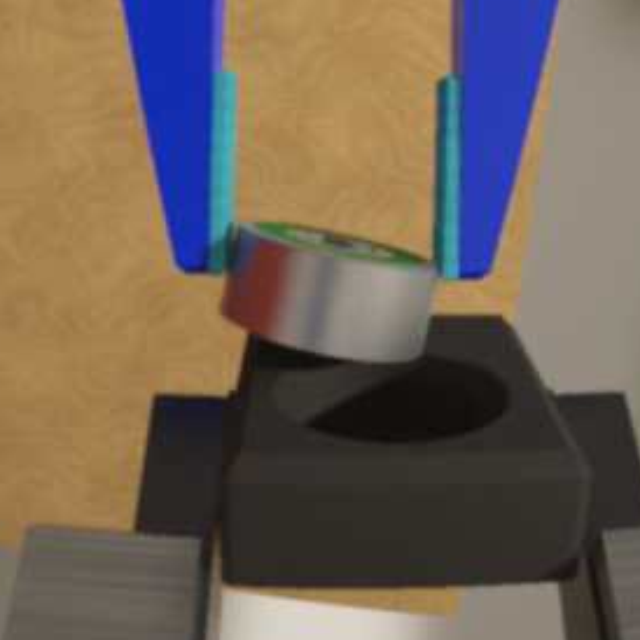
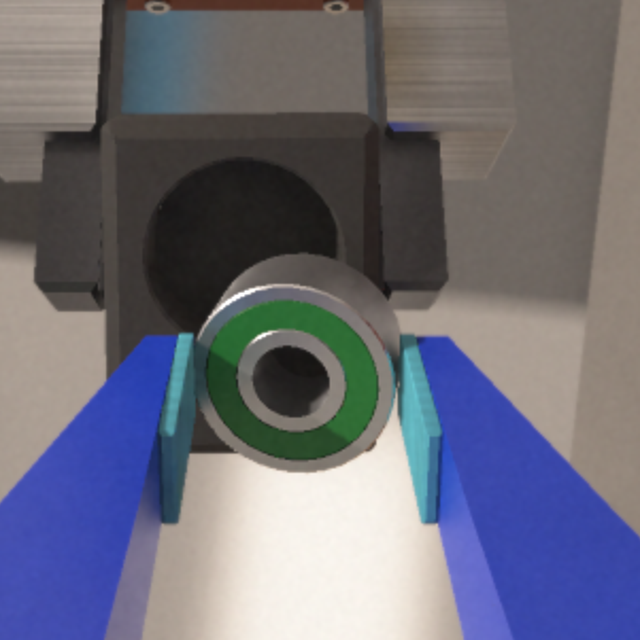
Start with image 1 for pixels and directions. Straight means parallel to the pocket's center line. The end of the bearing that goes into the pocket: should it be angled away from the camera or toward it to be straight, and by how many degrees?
Away from the camera, 9°
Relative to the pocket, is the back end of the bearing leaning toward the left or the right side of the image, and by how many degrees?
Toward the right side, 12 degrees
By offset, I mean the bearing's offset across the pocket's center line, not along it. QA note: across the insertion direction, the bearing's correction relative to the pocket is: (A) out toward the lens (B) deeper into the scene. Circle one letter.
A
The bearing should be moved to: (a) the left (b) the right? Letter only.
b
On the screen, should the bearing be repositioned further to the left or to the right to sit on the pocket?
It should be repositioned further to the right.
